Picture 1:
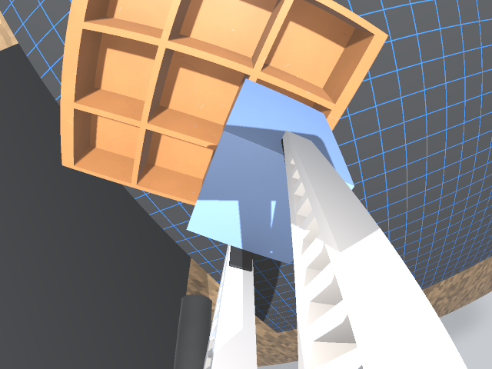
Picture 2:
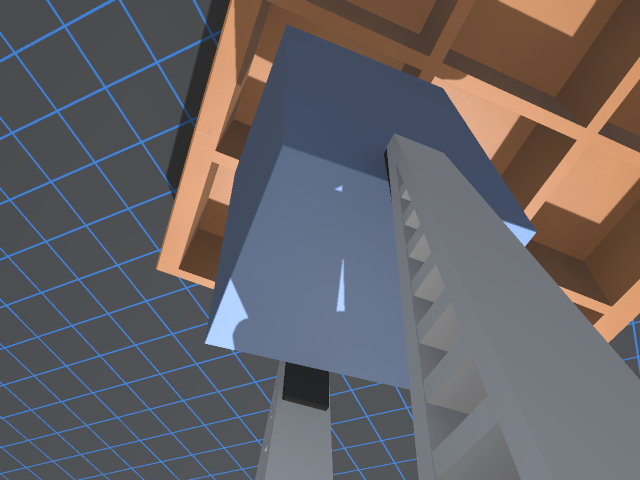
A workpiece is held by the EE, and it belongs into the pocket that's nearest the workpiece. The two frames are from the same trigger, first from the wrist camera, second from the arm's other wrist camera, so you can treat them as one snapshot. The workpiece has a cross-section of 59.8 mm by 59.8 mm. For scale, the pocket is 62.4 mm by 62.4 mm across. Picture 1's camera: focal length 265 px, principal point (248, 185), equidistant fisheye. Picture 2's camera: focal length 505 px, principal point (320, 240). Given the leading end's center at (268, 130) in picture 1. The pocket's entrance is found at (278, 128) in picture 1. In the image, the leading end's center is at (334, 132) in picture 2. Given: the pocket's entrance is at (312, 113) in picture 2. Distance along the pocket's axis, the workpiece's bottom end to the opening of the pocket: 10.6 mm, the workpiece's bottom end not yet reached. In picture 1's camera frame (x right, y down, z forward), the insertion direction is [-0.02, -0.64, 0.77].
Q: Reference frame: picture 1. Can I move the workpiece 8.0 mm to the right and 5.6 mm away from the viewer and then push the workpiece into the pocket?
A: Not yet. Tilt the workpiece's back end 5 degrees to the right and 5 degrees away from the viewer, pivoting on its leading end. Then make that move, and guide it straight in.
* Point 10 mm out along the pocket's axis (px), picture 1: (280, 134)
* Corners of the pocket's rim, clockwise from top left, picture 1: (257, 78), (331, 110), (295, 170), (227, 147)
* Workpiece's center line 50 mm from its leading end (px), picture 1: (266, 166)
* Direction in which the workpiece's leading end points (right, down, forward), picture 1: [0.09, -0.59, 0.80]
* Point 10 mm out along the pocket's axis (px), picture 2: (310, 122)
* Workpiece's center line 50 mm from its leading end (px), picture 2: (345, 205)
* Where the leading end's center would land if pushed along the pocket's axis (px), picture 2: (335, 122)
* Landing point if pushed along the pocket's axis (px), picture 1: (267, 124)
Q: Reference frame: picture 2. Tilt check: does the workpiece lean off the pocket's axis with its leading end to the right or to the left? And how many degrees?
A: Left, 7 degrees
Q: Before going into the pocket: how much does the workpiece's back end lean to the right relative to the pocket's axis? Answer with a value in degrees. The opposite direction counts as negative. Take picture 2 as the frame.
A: 7
